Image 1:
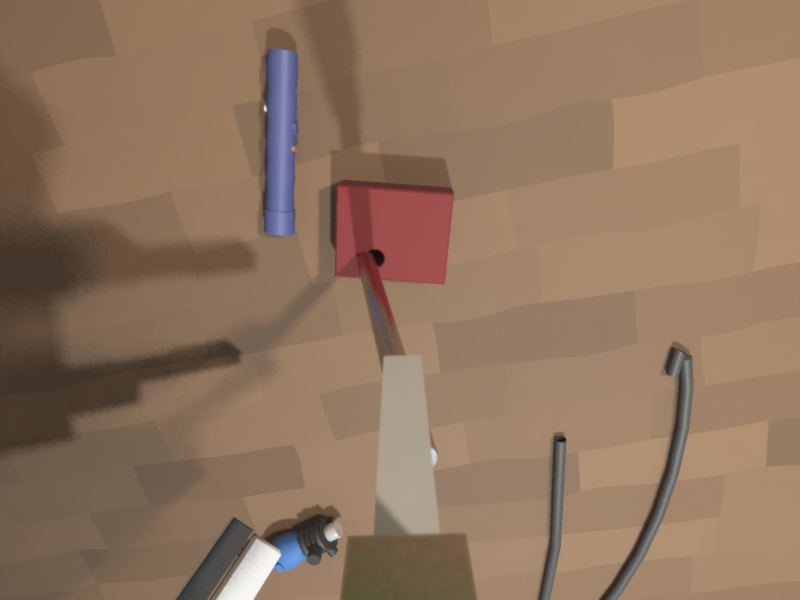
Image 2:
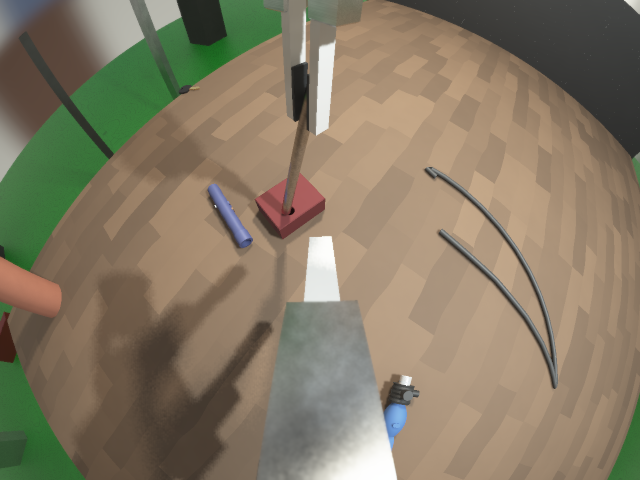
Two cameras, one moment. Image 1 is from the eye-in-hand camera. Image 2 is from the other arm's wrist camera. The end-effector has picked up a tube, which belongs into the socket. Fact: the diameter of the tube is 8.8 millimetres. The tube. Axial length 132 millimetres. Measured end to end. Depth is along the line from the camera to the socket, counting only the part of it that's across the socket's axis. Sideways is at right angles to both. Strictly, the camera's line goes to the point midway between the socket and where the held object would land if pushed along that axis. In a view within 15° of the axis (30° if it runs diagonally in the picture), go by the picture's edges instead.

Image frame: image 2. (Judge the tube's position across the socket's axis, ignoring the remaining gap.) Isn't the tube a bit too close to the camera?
Yes
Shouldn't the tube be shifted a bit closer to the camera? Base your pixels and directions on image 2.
No
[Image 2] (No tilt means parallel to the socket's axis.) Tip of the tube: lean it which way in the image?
Right
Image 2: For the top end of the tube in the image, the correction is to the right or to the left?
left
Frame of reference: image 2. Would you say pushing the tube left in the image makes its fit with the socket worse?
Yes
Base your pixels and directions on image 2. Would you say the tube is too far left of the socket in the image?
Yes
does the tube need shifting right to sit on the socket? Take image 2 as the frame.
yes
